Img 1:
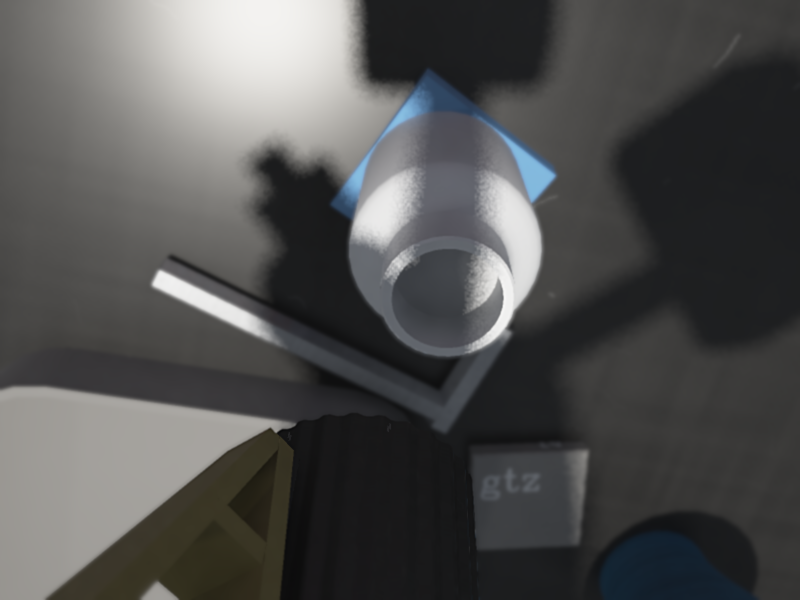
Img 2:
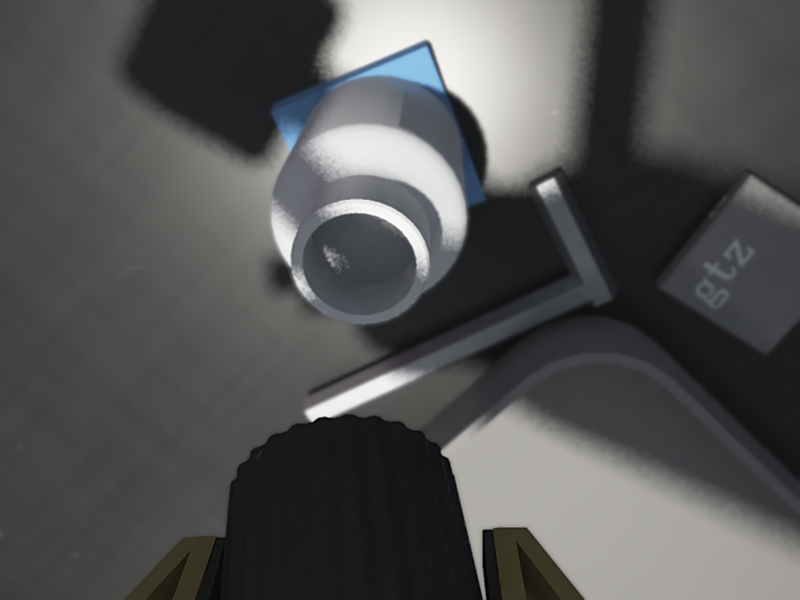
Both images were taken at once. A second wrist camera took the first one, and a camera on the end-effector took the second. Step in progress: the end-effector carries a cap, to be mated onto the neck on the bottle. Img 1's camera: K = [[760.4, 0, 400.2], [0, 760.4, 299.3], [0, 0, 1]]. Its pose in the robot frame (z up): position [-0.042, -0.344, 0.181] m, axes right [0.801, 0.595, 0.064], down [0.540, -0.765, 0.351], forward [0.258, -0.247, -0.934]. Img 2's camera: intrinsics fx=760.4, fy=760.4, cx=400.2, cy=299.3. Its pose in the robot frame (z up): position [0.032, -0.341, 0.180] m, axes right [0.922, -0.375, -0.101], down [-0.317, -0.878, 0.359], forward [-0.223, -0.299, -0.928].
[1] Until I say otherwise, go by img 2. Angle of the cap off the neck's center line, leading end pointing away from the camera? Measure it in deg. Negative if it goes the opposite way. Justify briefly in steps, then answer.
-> Leading end at (343, 497)
10 mm back along its center line: (348, 560)
If it were straight, that would be at (335, 555)
The difference has a component of 3.6 px further from the camera
At about 5.69 px/mm, that's 3.6 / 5.69 = 0.6 mm
Its rear end leans asin(0.6 / 10) = 3° that way, so its leading end points nearer to the camera
Final answer: -3

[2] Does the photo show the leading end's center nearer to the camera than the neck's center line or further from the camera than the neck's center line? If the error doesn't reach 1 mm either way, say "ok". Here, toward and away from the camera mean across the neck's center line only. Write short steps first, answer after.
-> Img 2: leading end at (343, 497), neck at (359, 265)
Img 1: leading end at (359, 491), neck at (447, 300)
Let g be the gap along the axis, d the offset away from img 2's camera, and s the offset to the right in img 2
s ≈ 3.5 mm
In img 2 it looks 30.9 mm out along the axis: 0.46 g + 0.89 d - 0.03 s = 30.9
In img 1 it looks -13.1 mm across the axis (right is positive): -0.96 d + 0.28 s = -13.1
Solving: g = 39.0 mm, d = 14.7 mm
Final answer: Further

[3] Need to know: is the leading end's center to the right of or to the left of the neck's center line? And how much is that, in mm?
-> Right, 3.5 mm

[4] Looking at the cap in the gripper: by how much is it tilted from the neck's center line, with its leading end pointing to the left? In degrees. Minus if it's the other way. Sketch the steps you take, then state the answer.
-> Leading end at (343, 497)
10 mm back along its center line: (348, 560)
If it were straight, that would be at (335, 555)
The difference has a component of 14.0 px to the right
At about 8.11 px/mm, that's 14.0 / 8.11 = 1.7 mm
Its rear end leans asin(1.7 / 10) = 10° that way, so its leading end points to the left
Final answer: 10
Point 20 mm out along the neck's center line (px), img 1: (450, 362)
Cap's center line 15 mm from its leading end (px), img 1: (350, 595)
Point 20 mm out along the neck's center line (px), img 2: (347, 327)
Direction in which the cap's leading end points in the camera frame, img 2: [-0.12, -0.56, 0.82]
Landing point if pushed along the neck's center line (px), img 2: (367, 341)
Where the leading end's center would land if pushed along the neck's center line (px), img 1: (376, 341)

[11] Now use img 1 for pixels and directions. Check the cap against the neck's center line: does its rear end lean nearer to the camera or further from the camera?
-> Further

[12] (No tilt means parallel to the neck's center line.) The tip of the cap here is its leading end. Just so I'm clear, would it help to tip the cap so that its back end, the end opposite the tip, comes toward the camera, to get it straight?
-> Yes

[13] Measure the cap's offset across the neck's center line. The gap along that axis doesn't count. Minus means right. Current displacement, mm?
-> 12.3 mm

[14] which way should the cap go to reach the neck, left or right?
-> right
